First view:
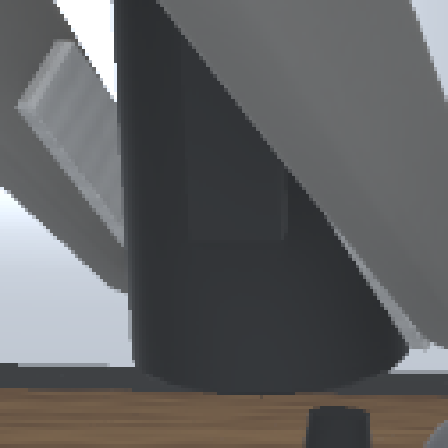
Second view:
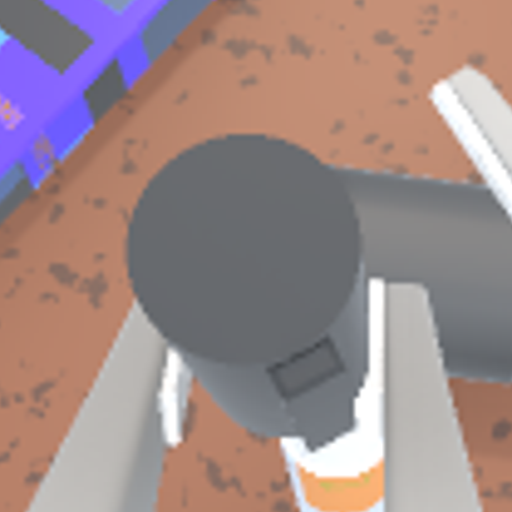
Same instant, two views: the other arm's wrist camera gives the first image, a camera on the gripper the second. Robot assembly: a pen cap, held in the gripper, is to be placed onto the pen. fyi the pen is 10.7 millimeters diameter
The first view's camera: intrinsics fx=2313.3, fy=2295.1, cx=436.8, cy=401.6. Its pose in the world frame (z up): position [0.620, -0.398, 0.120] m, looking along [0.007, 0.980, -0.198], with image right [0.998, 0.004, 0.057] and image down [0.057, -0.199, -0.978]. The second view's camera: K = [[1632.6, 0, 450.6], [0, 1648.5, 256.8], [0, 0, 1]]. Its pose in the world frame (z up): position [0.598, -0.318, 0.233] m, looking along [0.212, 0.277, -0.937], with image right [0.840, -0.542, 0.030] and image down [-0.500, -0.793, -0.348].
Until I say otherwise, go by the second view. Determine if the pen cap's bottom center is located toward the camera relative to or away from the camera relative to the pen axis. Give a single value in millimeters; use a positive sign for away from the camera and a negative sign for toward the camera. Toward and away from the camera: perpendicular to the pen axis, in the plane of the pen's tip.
-1.0
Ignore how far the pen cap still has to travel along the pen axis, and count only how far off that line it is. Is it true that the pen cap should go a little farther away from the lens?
Yes
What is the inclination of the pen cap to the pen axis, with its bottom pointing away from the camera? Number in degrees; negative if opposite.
7.7
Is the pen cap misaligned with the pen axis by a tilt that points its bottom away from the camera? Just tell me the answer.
yes
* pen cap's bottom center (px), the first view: [271, 355]
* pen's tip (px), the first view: [339, 412]
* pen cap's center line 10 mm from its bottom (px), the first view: [264, 171]
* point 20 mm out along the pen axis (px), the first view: [358, 34]
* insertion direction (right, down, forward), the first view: [-0.06, 0.98, 0.20]
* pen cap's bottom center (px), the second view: [286, 353]
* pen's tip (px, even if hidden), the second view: [327, 344]
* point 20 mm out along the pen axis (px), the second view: [316, 267]
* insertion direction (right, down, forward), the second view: [-0.03, 0.35, 0.94]
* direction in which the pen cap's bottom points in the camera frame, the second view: [-0.03, 0.22, 0.98]
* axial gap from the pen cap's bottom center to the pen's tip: 2.8 mm
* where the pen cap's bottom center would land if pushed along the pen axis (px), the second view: [288, 362]
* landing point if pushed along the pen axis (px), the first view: [269, 406]
